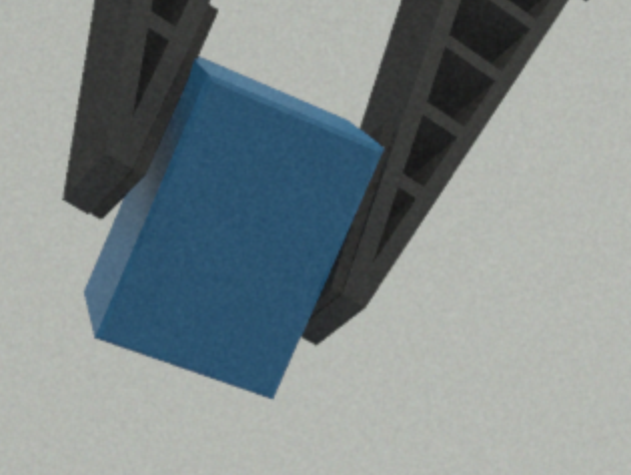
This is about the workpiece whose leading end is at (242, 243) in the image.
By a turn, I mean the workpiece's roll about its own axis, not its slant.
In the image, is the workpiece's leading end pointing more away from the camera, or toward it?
toward
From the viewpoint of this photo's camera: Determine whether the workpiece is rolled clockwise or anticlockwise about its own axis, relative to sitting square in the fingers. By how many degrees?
anticlockwise, 10 degrees
